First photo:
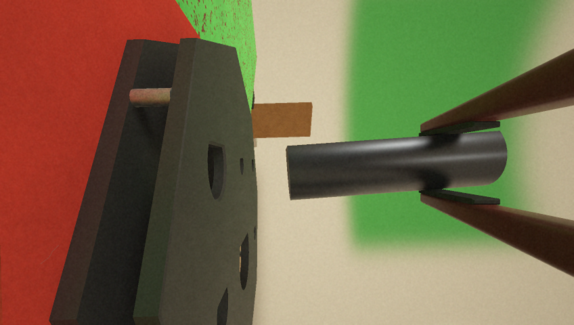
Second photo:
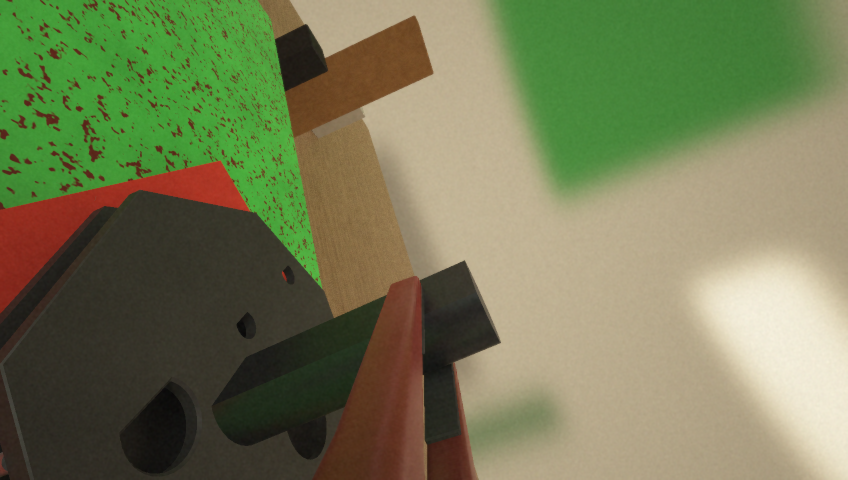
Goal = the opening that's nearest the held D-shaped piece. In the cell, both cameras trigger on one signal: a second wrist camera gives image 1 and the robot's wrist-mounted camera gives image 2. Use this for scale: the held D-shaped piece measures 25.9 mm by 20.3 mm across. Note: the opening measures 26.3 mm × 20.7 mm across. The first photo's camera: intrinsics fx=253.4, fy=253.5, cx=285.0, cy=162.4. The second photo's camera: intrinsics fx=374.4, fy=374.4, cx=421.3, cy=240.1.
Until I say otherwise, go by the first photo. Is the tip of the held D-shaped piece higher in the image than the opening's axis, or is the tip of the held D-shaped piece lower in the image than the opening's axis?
Lower
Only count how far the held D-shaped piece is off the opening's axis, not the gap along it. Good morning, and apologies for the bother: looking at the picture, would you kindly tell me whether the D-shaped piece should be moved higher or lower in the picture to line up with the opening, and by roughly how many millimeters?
Higher, by 1.4 mm
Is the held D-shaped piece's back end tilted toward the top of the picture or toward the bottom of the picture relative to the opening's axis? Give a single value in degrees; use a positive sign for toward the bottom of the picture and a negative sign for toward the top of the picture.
-2.3
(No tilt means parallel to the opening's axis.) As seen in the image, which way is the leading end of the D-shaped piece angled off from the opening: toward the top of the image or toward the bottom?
bottom
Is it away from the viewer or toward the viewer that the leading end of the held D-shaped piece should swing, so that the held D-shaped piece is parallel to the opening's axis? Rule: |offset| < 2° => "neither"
neither
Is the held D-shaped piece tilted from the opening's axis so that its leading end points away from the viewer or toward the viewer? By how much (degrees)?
0.8° toward
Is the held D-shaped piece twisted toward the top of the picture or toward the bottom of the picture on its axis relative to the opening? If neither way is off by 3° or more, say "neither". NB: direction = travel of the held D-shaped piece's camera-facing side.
neither
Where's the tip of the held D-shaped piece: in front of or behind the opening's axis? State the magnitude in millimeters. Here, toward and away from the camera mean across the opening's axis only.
0.1 mm in front
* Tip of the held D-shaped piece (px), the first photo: (287, 166)
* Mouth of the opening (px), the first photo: (218, 165)
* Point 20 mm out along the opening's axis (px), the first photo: (270, 163)
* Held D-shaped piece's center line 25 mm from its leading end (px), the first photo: (351, 162)
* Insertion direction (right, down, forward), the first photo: [-1.00, 0.03, -0.01]
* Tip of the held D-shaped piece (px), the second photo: (244, 398)
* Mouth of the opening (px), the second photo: (165, 423)
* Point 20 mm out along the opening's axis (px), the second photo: (222, 401)
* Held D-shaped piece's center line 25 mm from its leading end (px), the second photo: (318, 366)
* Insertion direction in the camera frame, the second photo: [-0.92, 0.37, 0.12]
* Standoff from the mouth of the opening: 26.7 mm
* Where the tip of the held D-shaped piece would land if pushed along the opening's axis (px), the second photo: (168, 426)
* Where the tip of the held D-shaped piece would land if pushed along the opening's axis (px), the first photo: (218, 168)
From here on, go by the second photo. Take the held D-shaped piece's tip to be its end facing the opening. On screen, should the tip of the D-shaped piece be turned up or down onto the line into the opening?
up
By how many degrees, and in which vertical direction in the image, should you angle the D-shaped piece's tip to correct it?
2.4° up
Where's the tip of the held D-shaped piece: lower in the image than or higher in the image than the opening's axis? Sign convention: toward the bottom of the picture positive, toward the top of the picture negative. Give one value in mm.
1.3
